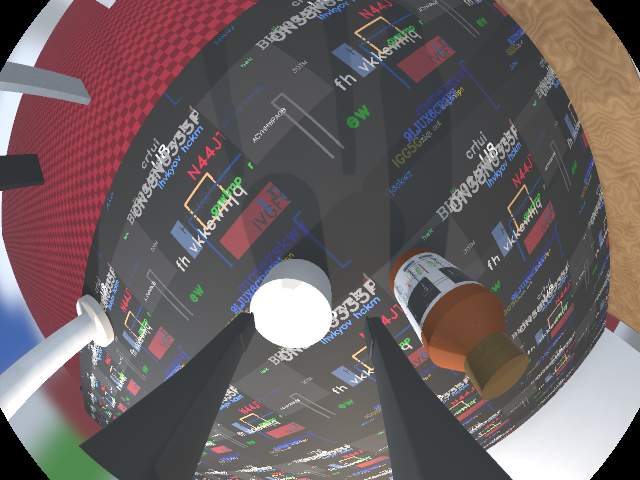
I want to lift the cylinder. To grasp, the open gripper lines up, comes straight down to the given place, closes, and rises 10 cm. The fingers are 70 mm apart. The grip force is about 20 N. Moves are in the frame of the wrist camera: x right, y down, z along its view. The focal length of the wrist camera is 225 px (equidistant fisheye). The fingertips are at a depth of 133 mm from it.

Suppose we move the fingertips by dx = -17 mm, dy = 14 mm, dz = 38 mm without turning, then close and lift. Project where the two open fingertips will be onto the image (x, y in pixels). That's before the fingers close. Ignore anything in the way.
[248, 319] and [333, 324]

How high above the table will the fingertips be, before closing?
26 mm

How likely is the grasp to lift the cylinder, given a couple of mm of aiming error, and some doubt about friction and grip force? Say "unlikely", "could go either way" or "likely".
likely

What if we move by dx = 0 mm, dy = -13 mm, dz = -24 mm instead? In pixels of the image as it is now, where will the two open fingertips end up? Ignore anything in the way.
[240, 313] and [374, 318]

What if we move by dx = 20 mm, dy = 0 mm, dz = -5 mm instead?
[283, 326] and [396, 326]
